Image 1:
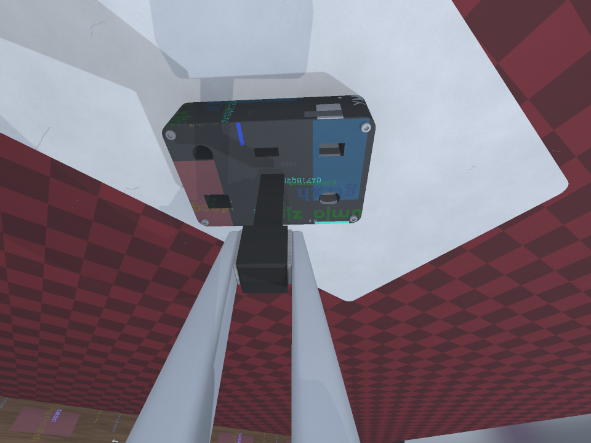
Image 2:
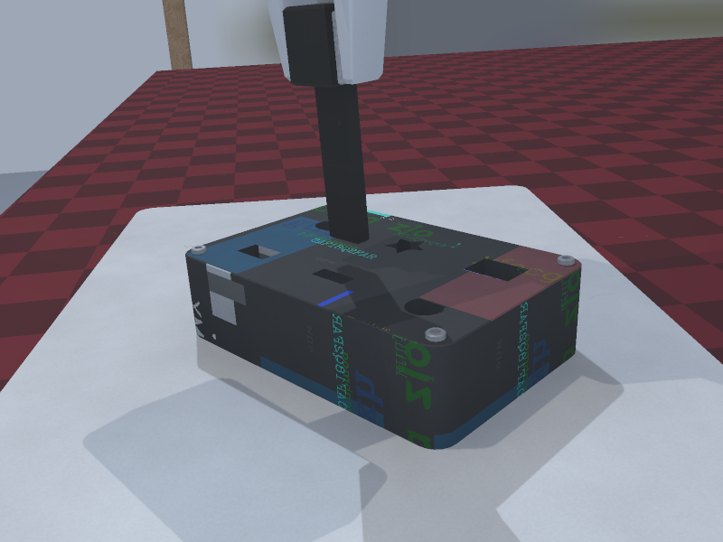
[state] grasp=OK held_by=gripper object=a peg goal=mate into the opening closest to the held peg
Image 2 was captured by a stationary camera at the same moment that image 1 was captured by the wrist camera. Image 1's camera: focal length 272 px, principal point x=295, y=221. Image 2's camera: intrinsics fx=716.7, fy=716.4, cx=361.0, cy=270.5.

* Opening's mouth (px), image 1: x=266, y=152
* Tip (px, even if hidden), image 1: x=273, y=177
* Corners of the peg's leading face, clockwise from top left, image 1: x=262, y=174, x=283, y=174, x=283, y=179, x=262, y=180
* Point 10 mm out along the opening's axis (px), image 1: x=264, y=161
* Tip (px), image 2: x=349, y=239
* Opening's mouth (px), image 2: x=332, y=276
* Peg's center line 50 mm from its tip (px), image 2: x=334, y=80
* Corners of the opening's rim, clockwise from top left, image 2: x=311, y=273, x=324, y=268, x=355, y=278, x=342, y=284
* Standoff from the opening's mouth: 8.5 mm
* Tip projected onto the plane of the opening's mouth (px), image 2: x=350, y=263
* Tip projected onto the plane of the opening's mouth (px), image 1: x=274, y=168
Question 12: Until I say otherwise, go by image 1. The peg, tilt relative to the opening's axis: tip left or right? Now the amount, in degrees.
Left, 1 deg
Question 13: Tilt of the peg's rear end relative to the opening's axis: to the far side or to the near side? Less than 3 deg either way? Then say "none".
none
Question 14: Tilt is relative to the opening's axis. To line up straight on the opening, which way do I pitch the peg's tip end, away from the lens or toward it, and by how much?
Toward the lens, 2°
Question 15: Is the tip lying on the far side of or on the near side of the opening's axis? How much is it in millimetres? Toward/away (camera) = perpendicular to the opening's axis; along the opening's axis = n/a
Far side, 10.2 mm
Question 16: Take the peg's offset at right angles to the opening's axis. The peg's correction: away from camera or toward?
Toward the camera.
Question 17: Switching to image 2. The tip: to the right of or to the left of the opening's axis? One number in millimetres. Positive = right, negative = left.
6.0
